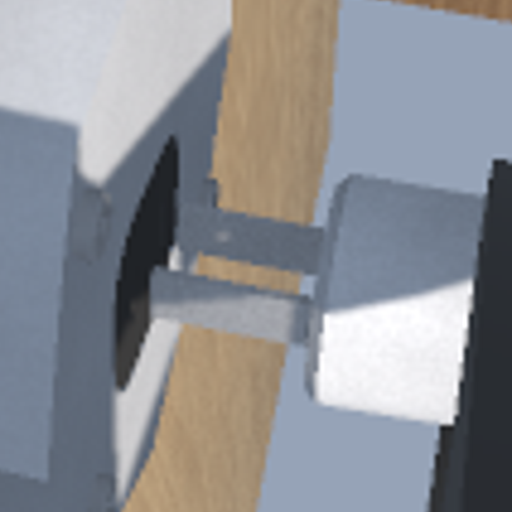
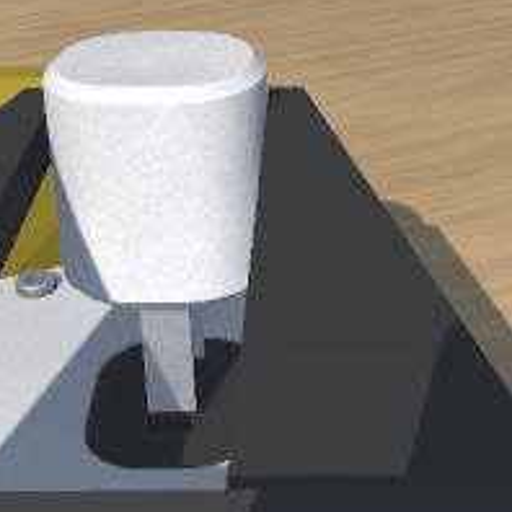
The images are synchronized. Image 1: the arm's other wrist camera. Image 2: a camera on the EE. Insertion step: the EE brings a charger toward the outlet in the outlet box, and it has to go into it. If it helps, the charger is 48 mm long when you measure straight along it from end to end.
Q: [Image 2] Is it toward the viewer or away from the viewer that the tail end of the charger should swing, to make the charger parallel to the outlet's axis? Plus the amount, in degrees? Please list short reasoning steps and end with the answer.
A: If it were straight, the charger would be seen about 55° from end-on
It's seen about 55° from end-on
Its tail end leans 55 - 55 = 0°
Answer: 0 degrees
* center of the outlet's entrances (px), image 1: (148, 261)
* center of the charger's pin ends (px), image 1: (163, 257)
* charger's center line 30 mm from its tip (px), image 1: (417, 304)
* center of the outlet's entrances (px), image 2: (178, 397)
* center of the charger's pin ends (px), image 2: (178, 382)
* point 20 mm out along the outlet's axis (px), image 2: (169, 272)
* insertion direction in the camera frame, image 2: [0.01, 0.92, 0.40]
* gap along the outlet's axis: 1.6 mm
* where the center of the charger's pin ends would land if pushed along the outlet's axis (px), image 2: (178, 391)
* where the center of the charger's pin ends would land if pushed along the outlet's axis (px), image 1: (150, 254)

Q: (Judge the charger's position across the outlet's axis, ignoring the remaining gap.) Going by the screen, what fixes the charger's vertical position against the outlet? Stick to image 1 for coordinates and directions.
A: Bring it lower

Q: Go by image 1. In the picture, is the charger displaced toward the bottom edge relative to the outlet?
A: No
